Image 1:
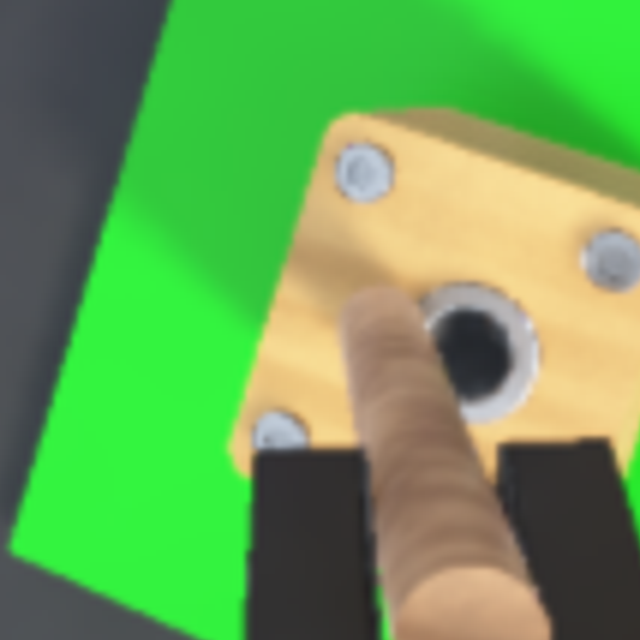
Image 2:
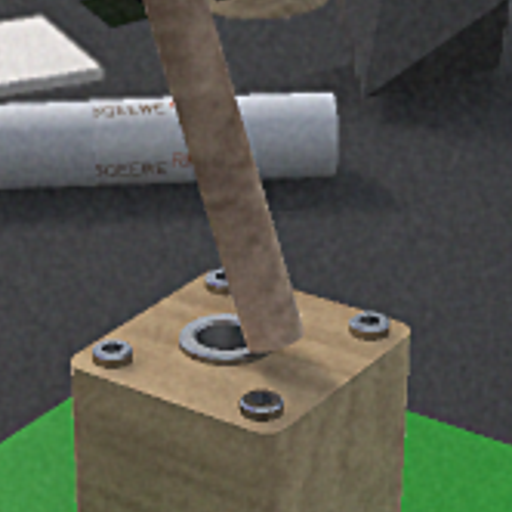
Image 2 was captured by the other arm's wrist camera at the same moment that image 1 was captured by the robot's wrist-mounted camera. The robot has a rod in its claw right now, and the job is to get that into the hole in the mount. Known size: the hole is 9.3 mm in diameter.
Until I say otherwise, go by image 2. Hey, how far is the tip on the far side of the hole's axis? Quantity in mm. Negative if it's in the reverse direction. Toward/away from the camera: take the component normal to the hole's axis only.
-5
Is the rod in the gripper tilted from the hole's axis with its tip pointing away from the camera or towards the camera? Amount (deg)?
Towards, 9°
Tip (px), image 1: (380, 328)
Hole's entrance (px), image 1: (466, 354)
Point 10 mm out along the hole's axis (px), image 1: (444, 371)
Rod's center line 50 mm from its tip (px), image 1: (425, 481)
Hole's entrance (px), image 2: (226, 334)
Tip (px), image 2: (276, 340)
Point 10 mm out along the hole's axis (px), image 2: (226, 275)
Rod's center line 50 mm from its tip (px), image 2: (181, 21)
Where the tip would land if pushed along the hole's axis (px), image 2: (275, 349)
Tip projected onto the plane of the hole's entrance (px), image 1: (384, 326)
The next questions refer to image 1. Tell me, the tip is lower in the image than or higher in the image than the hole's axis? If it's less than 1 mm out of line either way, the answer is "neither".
Higher
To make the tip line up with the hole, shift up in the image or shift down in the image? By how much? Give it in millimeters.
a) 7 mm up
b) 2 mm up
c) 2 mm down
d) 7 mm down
c
